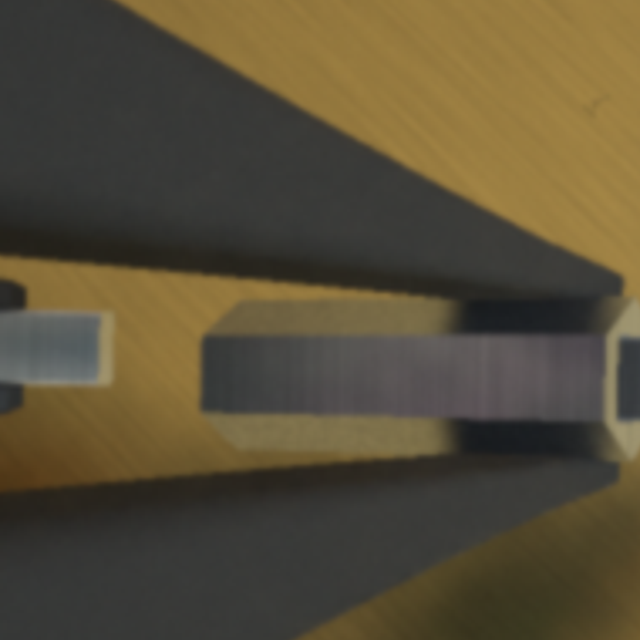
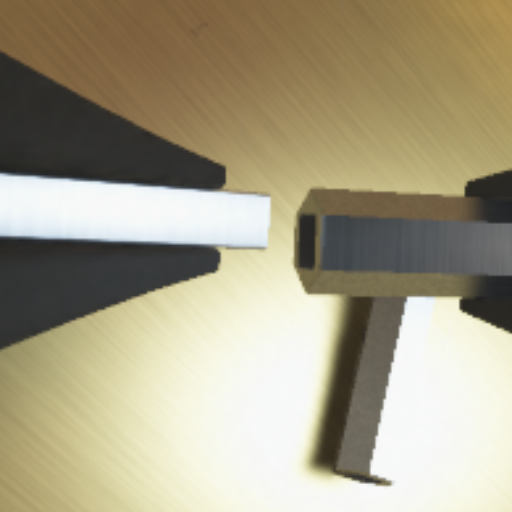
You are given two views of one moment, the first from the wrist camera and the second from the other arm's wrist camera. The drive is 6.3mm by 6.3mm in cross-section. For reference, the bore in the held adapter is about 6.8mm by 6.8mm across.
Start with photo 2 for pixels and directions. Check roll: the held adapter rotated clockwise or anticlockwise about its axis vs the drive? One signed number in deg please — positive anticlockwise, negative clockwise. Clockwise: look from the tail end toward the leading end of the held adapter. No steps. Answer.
-1

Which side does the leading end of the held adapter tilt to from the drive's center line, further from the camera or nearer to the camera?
Further

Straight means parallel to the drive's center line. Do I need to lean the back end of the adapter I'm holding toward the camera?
No.

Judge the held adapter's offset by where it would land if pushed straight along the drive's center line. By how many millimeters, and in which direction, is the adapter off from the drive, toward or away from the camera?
1.8 mm away from the camera

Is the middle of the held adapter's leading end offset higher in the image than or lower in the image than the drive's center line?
Lower

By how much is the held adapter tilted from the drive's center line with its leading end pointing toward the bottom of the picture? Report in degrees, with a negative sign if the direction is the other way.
1
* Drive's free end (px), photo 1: [106, 348]
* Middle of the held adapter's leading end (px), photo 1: [235, 374]
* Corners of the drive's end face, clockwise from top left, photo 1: [100, 310], [114, 312], [111, 384], [98, 386]
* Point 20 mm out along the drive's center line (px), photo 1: [322, 353]
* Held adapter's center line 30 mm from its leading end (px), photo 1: [528, 377]
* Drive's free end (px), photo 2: [249, 220]
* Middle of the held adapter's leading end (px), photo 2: [306, 241]
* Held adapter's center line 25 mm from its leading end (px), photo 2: [491, 248]
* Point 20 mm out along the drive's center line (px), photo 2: [362, 228]
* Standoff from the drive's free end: 11.9 mm
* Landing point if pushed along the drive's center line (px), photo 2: [237, 237]
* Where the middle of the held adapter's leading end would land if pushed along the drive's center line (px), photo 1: [109, 371]

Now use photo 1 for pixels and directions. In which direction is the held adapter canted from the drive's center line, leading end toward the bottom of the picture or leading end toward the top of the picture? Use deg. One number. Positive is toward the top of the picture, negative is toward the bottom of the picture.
-1

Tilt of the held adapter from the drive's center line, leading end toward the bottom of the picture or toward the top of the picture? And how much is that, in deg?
Down, 1°
